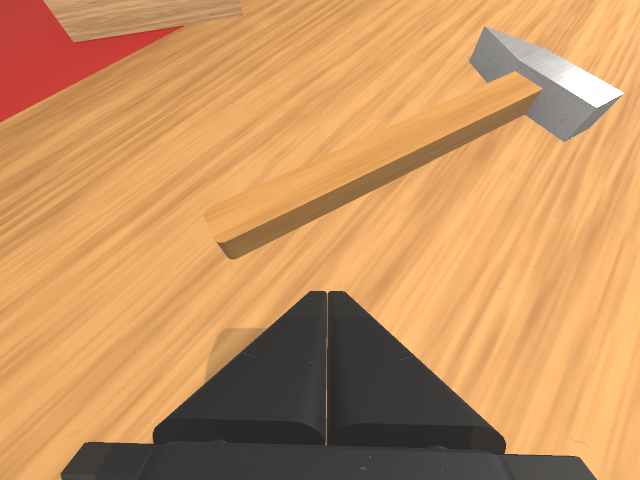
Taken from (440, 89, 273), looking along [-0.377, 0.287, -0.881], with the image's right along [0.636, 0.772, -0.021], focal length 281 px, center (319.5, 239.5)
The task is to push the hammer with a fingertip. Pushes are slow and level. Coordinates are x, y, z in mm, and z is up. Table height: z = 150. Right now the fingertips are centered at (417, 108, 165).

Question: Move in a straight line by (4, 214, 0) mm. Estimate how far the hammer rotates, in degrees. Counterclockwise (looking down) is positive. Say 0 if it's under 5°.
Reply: 45

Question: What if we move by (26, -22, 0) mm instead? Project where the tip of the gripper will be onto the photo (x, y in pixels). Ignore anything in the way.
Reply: (328, 403)

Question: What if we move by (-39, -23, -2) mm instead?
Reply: (226, 268)

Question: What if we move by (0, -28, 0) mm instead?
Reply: (267, 352)

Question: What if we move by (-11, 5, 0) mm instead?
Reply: (318, 274)
